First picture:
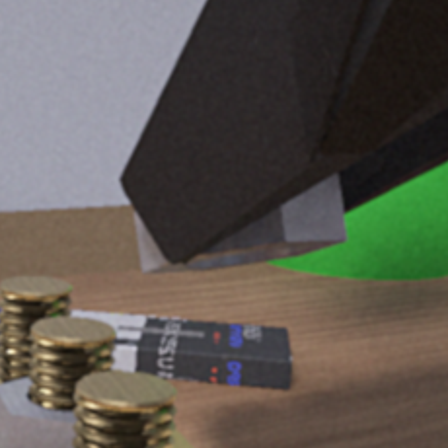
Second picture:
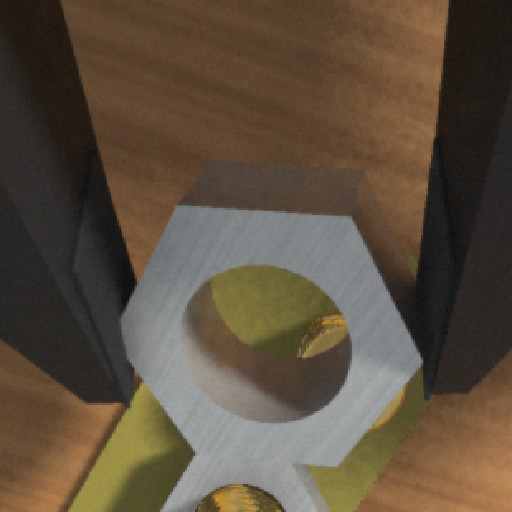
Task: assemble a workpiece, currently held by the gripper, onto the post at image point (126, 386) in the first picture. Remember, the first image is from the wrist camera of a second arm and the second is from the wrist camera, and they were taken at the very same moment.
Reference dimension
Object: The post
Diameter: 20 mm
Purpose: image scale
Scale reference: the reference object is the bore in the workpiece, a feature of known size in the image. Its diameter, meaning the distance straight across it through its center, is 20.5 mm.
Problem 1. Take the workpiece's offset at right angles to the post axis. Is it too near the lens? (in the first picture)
Yes
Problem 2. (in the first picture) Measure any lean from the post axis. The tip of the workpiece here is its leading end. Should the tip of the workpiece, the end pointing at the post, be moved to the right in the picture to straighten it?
No
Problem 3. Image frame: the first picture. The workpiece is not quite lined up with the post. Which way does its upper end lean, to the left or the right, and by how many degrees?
To the left, 12°
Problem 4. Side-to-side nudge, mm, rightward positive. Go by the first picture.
-19.6 mm
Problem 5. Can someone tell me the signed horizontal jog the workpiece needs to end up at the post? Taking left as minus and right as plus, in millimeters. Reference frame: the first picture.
-19.6 mm
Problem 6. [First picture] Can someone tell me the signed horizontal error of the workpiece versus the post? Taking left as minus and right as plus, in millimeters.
+19.6 mm
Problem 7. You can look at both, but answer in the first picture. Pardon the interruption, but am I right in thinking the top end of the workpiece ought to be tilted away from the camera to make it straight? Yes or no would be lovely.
No
